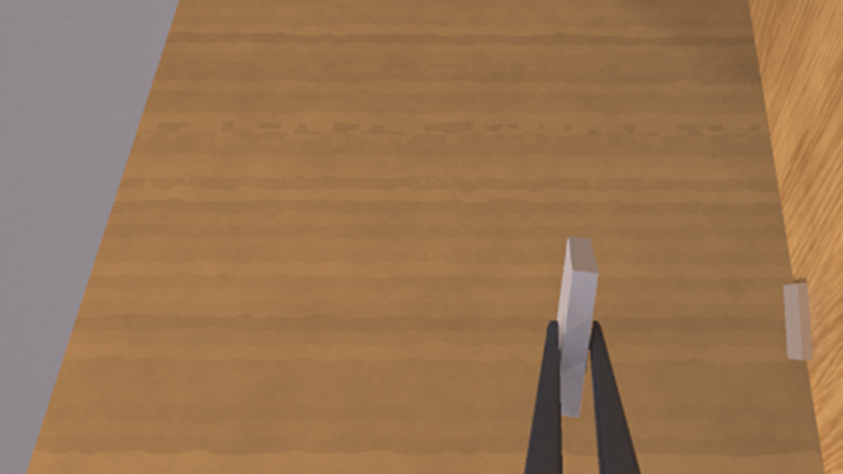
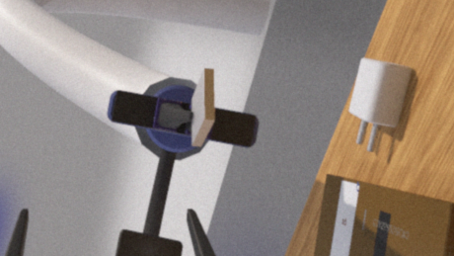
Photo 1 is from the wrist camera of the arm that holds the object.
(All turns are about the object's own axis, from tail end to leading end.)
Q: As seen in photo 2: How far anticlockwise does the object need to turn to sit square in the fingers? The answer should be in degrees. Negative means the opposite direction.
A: -7
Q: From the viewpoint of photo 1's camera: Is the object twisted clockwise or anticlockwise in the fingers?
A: Clockwise
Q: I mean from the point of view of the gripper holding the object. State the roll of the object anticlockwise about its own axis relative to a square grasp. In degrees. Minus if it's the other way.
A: -7
